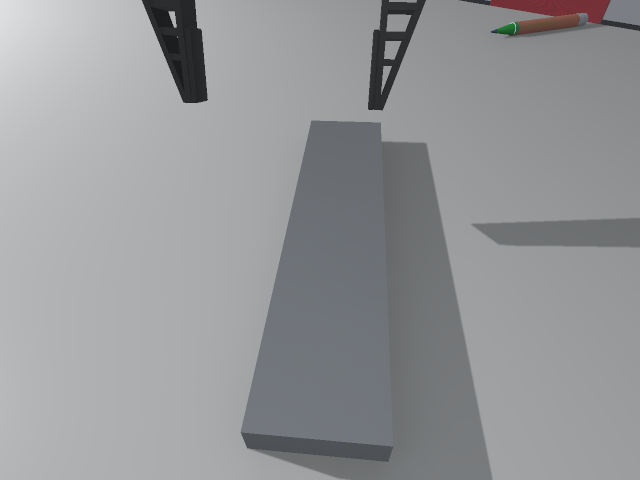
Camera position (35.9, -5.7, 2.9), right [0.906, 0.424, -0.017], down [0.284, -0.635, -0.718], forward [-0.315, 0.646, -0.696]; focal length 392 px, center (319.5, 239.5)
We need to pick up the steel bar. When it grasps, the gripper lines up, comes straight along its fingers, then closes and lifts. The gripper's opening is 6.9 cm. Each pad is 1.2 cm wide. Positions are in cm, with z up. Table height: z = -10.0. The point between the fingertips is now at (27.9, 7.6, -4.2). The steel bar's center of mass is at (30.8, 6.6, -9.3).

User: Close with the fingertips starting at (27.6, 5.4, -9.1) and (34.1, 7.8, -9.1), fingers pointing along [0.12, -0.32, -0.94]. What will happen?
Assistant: It's held firmly, and lifts cleanly.
